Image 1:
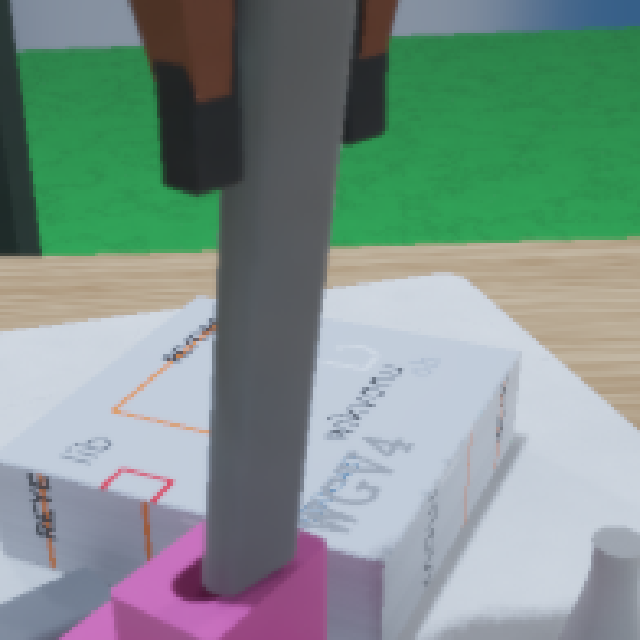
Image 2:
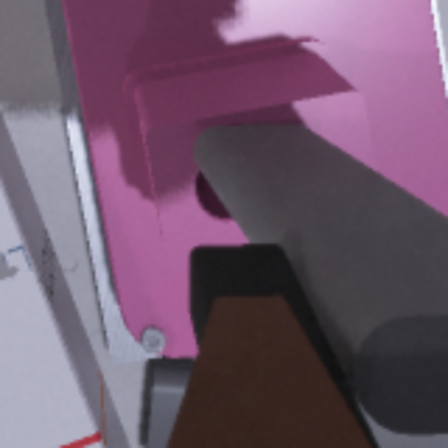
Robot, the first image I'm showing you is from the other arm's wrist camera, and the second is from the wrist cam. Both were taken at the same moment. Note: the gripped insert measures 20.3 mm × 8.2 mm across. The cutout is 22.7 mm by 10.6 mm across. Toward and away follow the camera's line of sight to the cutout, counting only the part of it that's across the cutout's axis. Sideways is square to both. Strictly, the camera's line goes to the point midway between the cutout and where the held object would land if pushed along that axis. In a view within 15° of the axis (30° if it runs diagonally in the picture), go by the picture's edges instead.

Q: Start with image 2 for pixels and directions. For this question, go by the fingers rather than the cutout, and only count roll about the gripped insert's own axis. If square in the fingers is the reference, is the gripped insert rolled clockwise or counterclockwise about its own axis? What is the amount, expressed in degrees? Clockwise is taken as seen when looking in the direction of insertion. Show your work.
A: Across its tip, its midline runs from [255, 124] to [257, 176]
Square in the fingers, that would run from [255, 124] to [257, 176]
So it's rolled about 0°
Final answer: 0°

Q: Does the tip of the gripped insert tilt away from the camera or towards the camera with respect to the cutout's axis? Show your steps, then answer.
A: Tip at [256, 150]
50 mm back along its center line: [328, 217]
If it were straight, that would be at [326, 274]
The difference has a component of 47.7 px towards the camera
At about 8.45 px/mm, that's 47.7 / 8.45 = 5.6 mm
Its rear end leans asin(5.6 / 50) = 6° that way, so its tip points away from the camera
Final answer: Away

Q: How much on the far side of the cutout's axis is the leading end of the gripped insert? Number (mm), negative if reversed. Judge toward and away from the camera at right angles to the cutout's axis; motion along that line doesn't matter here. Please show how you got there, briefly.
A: Image 2: tip at [256, 150], cutout at [265, 180]
Image 1: tip at [249, 564], cutout at [221, 566]
Let g be the gap along the axis, d the offset away from image 2's camera, and s the offset to the right in image 2
s ≈ 1.1 mm
In image 2 it looks -4.7 mm out along the axis: 0.34 g + 0.94 d - 0.01 s = -4.7
In image 1 it looks 0.0 mm out along the axis: 0.8 g + 0.21 d - 0.55 s = 0.0
Solving: g = 2.3 mm, d = -5.8 mm
Final answer: -5.8

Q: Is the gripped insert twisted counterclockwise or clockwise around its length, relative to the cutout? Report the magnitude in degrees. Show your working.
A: Across its tip, its midline runs from [255, 124] to [257, 176]
Matched to the cutout, that would run from [251, 125] to [261, 176]
So it's rolled about 9° clockwise
Final answer: Clockwise, 9°

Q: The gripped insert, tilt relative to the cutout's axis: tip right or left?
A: Left
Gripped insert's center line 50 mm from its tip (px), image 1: [268, 321]
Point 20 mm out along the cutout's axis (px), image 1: [217, 472]
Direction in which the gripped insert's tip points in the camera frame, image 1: [-0.04, 0.80, 0.59]
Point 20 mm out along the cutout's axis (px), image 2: [289, 224]
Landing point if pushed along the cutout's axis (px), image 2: [254, 146]
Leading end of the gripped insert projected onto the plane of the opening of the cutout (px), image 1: [250, 575]
